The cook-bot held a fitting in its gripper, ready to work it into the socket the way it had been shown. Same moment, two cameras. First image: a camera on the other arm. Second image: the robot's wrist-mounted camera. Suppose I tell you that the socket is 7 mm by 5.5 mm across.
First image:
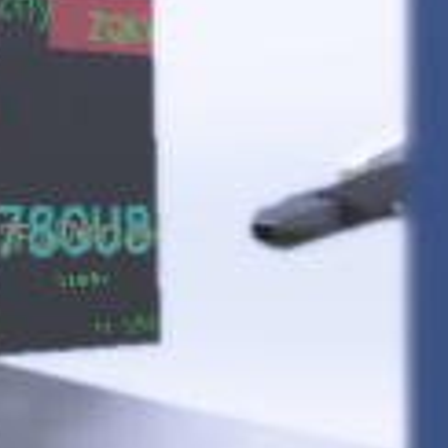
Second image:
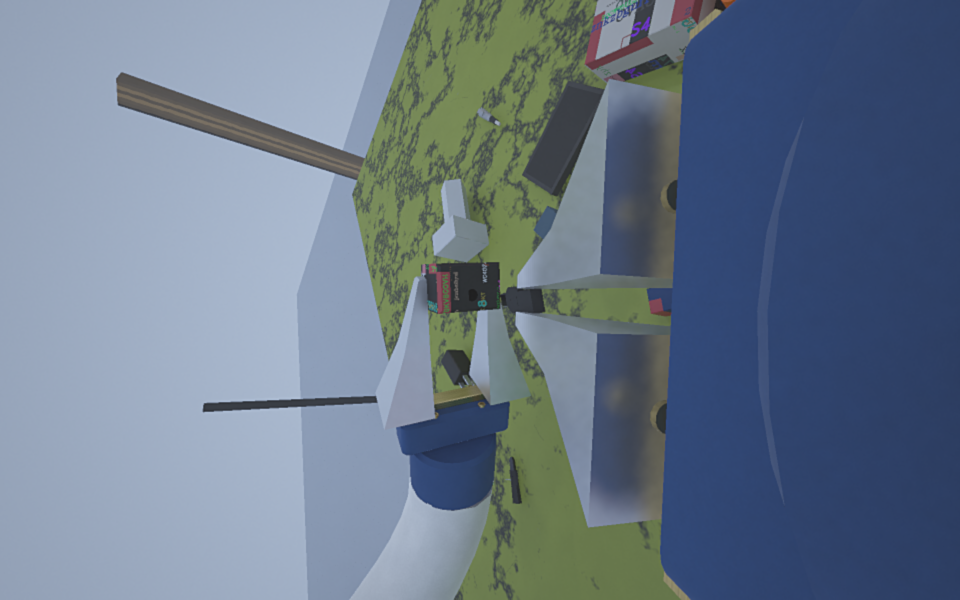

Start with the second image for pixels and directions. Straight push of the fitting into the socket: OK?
No. Tilt the fitting's back end 10.2 deg away from the camera, pivoting on its tip. Twist it 7.7 deg clockwise, as seen from its back end. Move the fitting 7 mm toward the camera. Then slide it straight in.
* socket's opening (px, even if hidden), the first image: [105, 176]
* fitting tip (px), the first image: [261, 230]
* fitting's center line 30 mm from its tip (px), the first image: [391, 191]
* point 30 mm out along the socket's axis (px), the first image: [277, 178]
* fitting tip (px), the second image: [502, 299]
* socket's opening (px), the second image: [472, 295]
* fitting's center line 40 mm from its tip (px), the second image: [532, 300]
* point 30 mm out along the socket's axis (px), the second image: [494, 298]
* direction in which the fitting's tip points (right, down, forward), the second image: [-0.23, -0.01, 0.97]
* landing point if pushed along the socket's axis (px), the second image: [482, 296]
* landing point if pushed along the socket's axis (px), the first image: [113, 233]
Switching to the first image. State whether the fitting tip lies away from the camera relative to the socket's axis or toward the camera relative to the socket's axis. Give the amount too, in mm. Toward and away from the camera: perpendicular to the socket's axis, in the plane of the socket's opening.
toward, 1 mm
